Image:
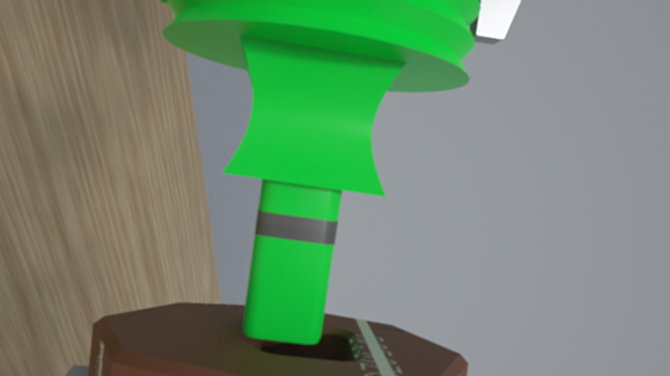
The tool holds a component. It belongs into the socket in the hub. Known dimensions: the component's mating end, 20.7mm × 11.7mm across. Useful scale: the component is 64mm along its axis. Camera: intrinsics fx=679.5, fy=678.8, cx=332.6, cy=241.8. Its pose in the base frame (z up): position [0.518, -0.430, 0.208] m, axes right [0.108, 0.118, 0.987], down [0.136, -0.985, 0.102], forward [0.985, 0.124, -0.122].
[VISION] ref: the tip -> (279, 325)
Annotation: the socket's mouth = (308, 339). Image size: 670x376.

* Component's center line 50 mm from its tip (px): (324, 7)
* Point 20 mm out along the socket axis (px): (323, 209)
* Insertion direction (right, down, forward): [-0.12, 0.99, 0.06]
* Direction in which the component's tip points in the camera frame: [-0.14, 0.98, 0.10]
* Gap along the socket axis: 1 mm
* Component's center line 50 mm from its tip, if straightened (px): (315, 9)
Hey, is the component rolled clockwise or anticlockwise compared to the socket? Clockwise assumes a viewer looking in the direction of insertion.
Anticlockwise
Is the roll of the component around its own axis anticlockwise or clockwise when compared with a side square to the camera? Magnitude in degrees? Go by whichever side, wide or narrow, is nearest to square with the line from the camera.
Anticlockwise, 3°
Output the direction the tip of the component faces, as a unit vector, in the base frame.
[0.22, -0.97, -0.05]
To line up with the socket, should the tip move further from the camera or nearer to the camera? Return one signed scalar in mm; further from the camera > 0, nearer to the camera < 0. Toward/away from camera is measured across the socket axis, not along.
-5
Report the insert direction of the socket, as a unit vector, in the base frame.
[0.18, -0.98, -0.02]
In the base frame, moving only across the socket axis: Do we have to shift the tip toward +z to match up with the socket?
Yes
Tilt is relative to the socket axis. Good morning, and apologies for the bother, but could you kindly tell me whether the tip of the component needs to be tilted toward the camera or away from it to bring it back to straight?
Toward
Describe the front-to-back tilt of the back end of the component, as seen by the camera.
Leaning toward the camera
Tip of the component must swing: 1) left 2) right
2
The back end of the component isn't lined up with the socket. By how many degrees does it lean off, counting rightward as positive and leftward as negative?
+2°
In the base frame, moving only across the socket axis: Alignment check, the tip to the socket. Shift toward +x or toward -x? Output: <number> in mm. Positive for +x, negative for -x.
-4
